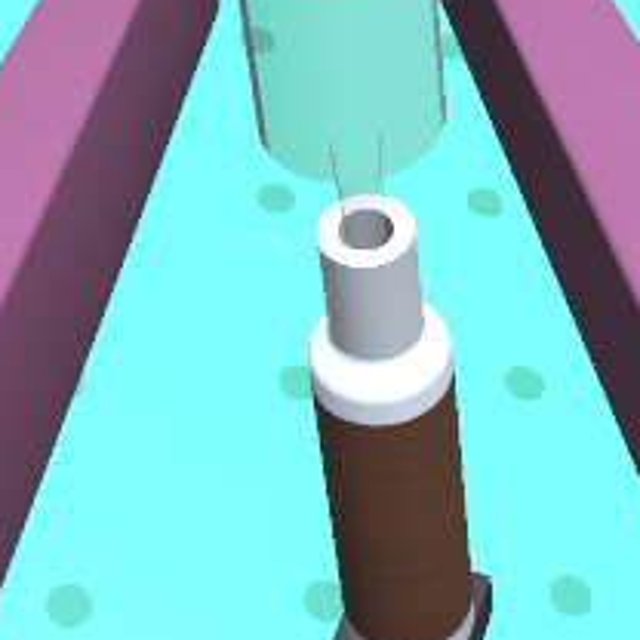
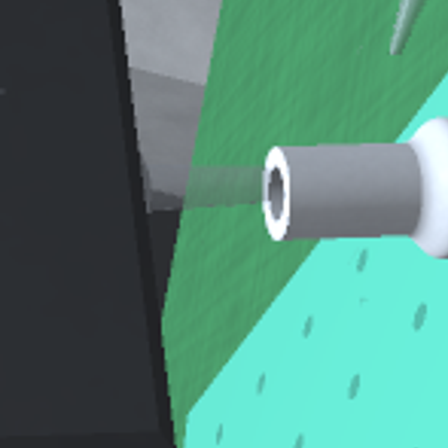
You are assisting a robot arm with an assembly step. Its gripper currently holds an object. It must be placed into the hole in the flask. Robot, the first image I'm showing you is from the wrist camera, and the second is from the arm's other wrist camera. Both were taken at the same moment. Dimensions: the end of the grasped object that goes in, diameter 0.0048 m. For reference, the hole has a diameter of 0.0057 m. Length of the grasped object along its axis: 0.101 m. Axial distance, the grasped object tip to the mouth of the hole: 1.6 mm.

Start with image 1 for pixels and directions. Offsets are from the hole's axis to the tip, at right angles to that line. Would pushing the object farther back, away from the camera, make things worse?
No
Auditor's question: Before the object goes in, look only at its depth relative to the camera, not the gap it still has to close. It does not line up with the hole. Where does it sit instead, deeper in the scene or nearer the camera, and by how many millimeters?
Nearer the camera, 2.2 mm
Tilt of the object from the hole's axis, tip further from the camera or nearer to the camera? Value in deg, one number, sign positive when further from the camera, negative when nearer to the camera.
0
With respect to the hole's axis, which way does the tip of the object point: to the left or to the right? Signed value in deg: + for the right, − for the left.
0
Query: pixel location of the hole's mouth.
[365, 229]
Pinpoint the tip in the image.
[365, 235]
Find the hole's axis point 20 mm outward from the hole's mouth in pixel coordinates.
[347, 76]
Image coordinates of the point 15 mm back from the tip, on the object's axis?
[352, 120]
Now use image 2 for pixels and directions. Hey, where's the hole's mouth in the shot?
[276, 193]
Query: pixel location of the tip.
[266, 184]
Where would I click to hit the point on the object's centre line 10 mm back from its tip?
[169, 187]
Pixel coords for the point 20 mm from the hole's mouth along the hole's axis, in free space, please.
[84, 200]
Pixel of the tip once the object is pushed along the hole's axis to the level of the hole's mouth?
[281, 183]
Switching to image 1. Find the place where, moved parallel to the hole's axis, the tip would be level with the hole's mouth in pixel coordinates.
[366, 246]
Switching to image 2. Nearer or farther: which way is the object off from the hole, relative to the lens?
Nearer
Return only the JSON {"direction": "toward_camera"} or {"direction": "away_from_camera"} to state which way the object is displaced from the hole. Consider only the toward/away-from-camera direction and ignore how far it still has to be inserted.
{"direction": "toward_camera"}
